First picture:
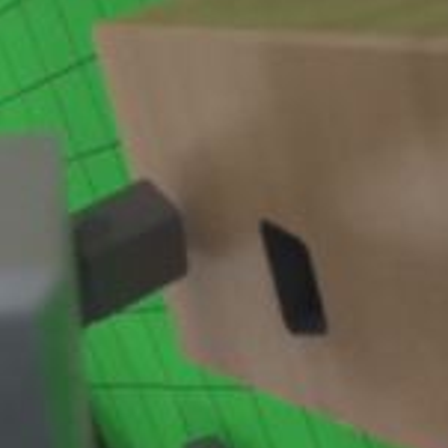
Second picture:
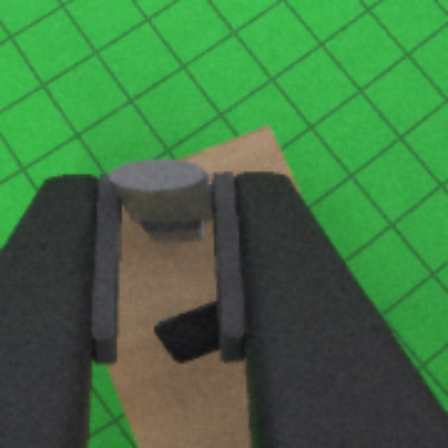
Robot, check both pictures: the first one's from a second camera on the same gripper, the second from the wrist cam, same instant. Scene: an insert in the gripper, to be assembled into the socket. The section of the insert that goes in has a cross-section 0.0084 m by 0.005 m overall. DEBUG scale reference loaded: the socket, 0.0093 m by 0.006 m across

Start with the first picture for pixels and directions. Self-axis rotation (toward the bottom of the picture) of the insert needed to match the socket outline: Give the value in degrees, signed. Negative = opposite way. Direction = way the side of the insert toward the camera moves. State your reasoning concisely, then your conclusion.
Across its tip, its midline runs from x=161, y=187 to x=173, y=270
Matched to the socket, that would run from x=151, y=182 to x=183, y=276
So it's rolled about 20° toward the bottom of the picture
So: -20
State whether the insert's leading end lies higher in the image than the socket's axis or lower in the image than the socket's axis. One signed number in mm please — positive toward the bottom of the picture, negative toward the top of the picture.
-7.5
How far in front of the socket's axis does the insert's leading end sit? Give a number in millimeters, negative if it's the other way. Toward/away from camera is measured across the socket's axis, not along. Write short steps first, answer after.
Tip at x=167, y=230, socket at x=294, y=282
Gap along the axis ≈ 1.8 mm
Pushed straight in, it lands at x=187, y=221
Its miss has a component of 72.2 px away from the viewer
Scale that way ≈ 6.14 px/mm
Offset = 72.2 / 6.14 = 11.8 mm
So: -11.8
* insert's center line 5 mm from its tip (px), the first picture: x=115, y=257
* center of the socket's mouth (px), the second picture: x=196, y=333
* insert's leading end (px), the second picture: x=176, y=222
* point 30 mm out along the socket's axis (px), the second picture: x=199, y=306
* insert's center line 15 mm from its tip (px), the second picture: x=166, y=198
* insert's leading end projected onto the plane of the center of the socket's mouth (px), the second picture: x=176, y=225
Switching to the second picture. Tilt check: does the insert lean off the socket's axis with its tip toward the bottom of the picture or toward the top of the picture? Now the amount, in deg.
up, 1°
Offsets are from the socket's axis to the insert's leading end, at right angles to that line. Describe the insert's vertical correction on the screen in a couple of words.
Move it down
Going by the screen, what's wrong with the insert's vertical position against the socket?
It's high
